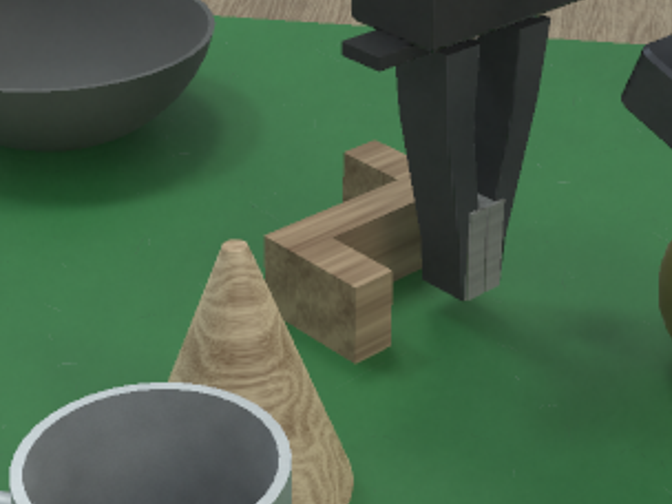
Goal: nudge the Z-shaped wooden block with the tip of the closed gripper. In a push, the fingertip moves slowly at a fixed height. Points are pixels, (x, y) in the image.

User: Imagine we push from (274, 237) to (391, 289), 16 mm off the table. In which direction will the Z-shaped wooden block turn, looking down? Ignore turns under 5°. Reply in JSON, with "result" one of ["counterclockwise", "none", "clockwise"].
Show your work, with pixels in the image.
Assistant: In the image, it goes mostly right.
The center of mass is at (365, 243).
The push's line passes below the center of mass.
Pushing right, below the center of mass, turns it counterclockwise.
Answer: {"result": "counterclockwise"}
